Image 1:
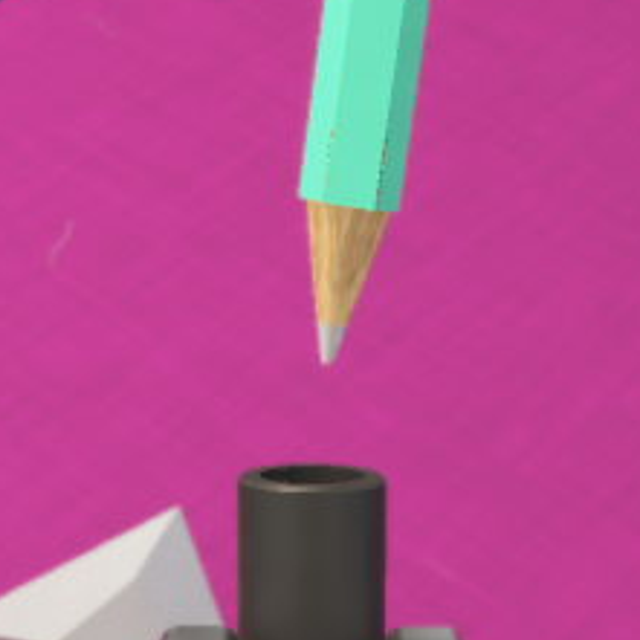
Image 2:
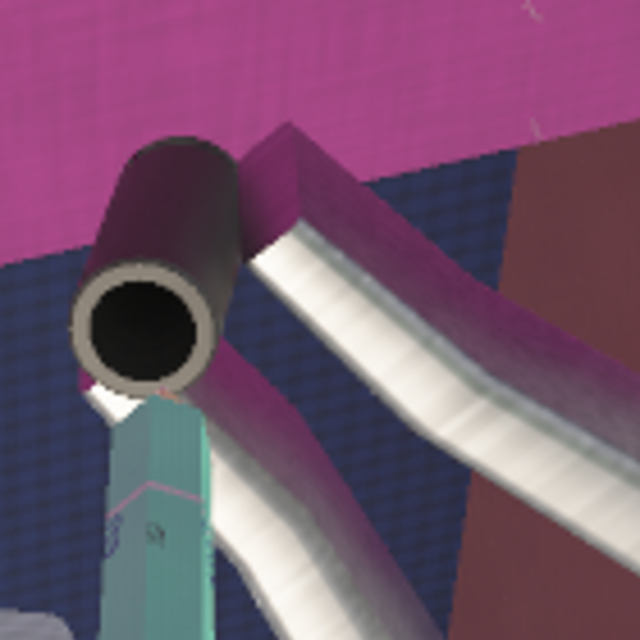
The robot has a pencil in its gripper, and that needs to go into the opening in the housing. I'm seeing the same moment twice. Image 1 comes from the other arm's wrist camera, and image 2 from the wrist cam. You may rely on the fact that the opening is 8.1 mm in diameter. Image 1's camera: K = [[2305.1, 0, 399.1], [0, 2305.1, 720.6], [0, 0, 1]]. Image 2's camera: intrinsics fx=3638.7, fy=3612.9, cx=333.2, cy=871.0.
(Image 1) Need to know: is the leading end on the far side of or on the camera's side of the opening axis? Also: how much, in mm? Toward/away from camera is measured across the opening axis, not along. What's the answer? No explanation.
2.6 mm to the camera's side
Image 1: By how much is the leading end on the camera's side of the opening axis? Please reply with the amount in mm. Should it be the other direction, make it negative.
2.6
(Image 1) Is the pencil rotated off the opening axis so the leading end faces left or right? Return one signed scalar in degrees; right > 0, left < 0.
-8
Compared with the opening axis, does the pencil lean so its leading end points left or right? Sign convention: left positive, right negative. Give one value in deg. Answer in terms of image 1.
8
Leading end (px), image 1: x=326, y=362
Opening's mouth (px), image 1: x=312, y=474
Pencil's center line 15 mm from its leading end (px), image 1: x=355, y=156
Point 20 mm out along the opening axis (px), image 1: x=312, y=205
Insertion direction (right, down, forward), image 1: [-0.01, 0.96, 0.27]
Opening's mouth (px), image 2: x=142, y=331
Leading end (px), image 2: x=163, y=392
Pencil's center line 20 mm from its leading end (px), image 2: x=161, y=481
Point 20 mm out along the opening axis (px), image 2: x=108, y=435
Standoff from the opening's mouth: 8.8 mm
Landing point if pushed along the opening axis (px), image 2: x=176, y=348
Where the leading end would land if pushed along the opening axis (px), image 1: x=326, y=480
